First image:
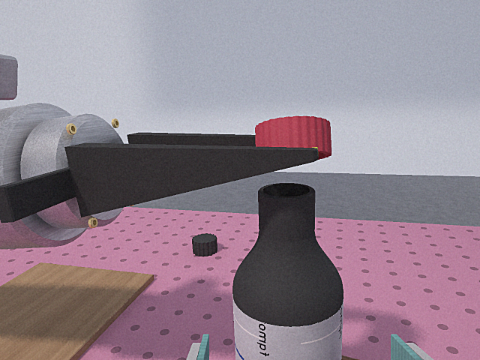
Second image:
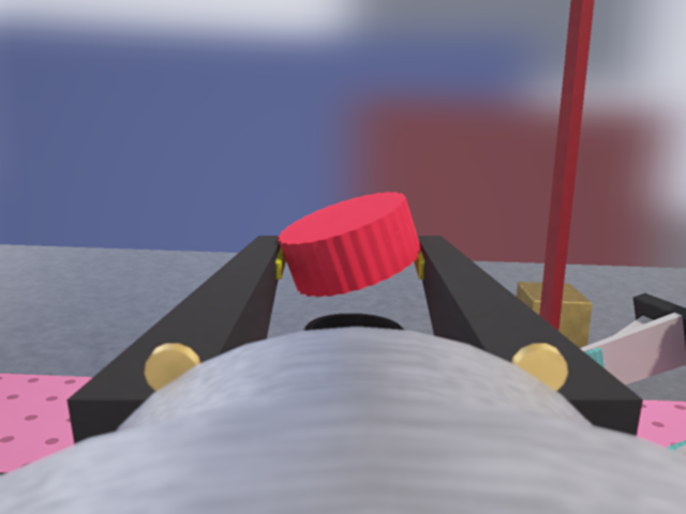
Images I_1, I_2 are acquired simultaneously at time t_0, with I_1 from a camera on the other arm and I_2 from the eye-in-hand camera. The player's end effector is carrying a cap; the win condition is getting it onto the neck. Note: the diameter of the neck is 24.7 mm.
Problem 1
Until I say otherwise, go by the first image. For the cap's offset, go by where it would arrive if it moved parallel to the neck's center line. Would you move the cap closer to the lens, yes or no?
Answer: No

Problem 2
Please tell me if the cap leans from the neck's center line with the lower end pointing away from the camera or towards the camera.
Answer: towards

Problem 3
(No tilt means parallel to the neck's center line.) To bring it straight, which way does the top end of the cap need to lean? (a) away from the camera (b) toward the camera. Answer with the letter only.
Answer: b

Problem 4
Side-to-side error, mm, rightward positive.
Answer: 3.1 mm

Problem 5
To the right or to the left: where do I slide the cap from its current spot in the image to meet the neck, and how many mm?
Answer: To the left, 3.1 mm

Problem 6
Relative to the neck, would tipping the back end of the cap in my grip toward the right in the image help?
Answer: Yes

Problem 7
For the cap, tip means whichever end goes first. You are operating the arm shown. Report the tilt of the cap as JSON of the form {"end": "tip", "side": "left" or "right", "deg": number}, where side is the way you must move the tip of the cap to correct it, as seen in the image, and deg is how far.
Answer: {"end": "tip", "side": "left", "deg": 2}

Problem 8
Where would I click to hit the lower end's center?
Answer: (293, 157)

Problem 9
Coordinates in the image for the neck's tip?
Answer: (286, 189)

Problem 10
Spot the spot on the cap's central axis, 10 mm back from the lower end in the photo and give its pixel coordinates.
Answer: (292, 133)

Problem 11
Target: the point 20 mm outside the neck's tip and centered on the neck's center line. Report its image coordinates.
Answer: (286, 144)

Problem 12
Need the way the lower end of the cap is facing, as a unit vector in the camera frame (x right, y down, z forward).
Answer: [0.03, 0.99, -0.10]

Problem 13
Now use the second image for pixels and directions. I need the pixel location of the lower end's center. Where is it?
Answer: (358, 267)

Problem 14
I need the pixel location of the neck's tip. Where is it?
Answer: (354, 328)

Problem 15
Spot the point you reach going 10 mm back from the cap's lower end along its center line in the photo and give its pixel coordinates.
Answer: (345, 229)

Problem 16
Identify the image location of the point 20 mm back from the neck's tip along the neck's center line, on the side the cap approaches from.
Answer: (357, 248)

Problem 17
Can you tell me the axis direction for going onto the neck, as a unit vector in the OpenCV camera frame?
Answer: [-0.03, 0.97, 0.23]

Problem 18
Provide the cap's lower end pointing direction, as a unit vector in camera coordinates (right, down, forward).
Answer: [0.31, 0.91, 0.28]

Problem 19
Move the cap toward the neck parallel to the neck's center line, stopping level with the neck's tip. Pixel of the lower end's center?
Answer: (356, 324)

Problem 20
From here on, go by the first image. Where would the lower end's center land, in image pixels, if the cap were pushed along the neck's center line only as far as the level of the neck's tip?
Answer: (293, 190)
